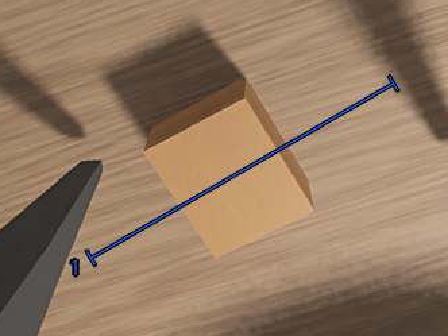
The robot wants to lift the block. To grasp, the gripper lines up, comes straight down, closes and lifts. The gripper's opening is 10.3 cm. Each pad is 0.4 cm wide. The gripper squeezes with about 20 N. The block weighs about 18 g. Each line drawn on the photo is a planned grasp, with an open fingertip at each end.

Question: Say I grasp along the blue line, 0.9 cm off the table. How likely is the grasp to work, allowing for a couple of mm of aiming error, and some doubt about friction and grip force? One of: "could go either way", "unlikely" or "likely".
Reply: likely
